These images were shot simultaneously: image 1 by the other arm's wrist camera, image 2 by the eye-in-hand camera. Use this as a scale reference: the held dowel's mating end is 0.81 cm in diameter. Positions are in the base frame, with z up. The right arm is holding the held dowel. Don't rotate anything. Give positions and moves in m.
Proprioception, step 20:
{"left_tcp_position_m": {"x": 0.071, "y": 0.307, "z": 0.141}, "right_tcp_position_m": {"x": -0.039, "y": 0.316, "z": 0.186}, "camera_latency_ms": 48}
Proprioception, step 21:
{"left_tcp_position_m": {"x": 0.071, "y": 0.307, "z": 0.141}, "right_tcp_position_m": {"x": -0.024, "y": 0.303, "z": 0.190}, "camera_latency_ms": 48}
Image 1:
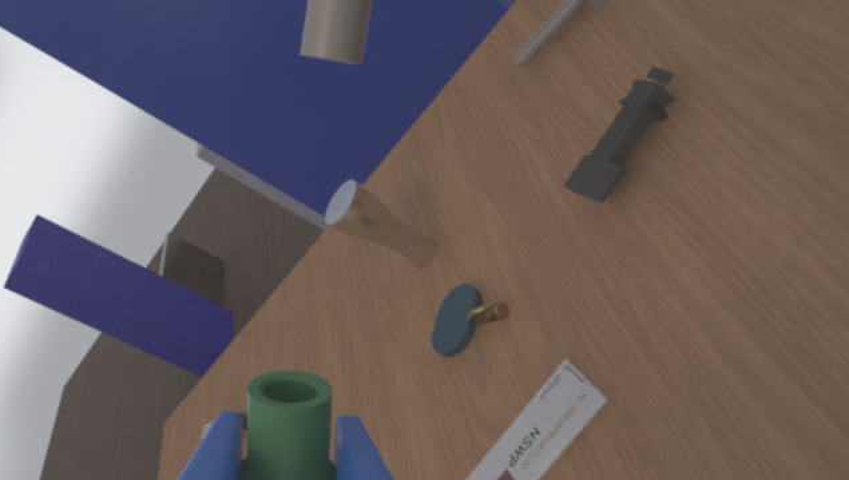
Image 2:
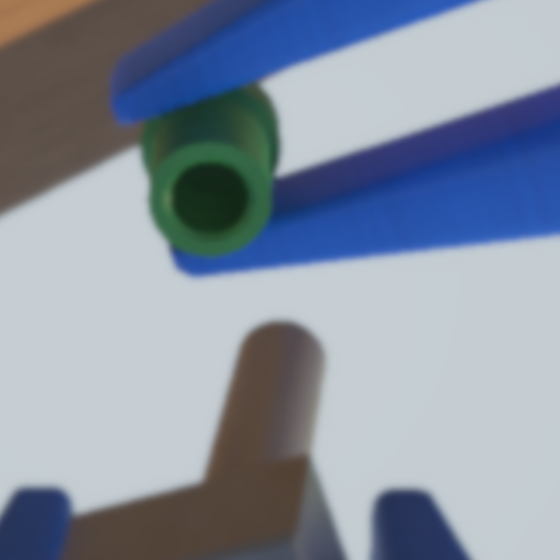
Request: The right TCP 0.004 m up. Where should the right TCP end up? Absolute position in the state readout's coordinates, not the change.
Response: {"x": -0.024, "y": 0.303, "z": 0.194}
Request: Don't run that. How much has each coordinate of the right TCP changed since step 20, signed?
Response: {"x": 0.015, "y": -0.013, "z": 0.004}
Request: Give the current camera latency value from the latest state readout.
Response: 48 ms
